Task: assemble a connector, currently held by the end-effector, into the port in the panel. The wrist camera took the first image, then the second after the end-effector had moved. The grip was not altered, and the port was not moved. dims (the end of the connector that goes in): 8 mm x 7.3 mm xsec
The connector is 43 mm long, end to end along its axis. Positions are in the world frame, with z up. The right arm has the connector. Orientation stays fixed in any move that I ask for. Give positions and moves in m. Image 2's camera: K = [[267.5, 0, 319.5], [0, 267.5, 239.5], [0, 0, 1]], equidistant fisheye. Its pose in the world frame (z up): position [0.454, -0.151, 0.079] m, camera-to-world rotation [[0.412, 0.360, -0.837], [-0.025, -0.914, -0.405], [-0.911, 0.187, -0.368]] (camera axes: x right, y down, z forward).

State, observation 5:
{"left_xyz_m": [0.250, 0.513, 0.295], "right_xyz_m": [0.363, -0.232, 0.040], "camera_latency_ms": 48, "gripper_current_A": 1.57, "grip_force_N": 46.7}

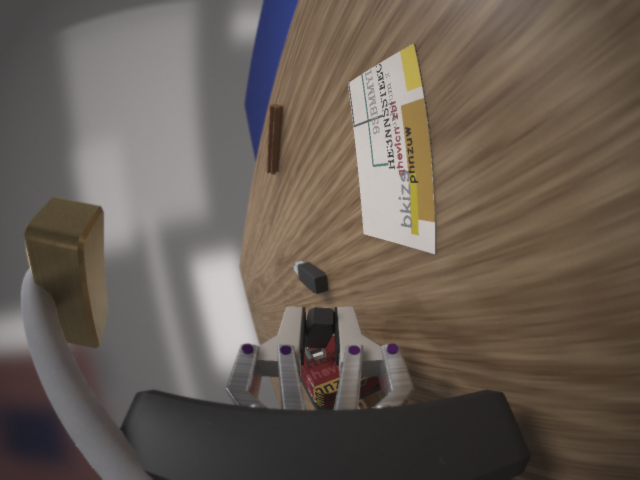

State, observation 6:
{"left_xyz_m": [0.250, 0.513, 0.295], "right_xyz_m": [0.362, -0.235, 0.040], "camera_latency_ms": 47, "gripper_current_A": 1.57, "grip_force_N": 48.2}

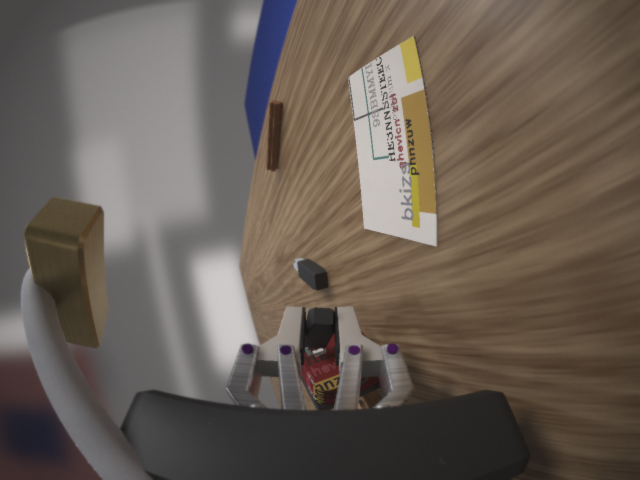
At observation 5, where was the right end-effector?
[0.363, -0.232, 0.040]
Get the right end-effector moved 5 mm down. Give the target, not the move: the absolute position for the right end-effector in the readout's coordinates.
[0.362, -0.235, 0.035]
